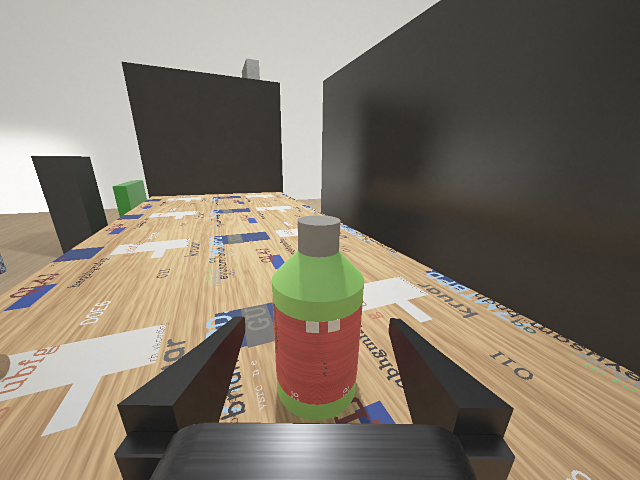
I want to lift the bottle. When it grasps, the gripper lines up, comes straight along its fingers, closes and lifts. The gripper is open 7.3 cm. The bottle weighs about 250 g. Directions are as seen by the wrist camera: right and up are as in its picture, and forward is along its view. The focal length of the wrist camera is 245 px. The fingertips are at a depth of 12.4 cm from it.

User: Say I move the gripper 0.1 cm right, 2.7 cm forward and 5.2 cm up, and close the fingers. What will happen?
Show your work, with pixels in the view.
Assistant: Open fingertips: (260, 223) and (378, 224)
Their height above the table: 13.7 cm
Way in: clear.
The fingers overlap it by 0.4 cm from their tips.
They meet a corner or a slope.
That's too steep for friction to hold.
Answer: It slips out as the fingers close.

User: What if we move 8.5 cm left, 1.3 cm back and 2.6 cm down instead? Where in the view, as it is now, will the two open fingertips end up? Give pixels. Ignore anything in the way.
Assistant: (48, 389) and (210, 390)

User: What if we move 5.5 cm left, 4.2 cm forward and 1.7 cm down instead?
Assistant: (183, 326) and (291, 328)
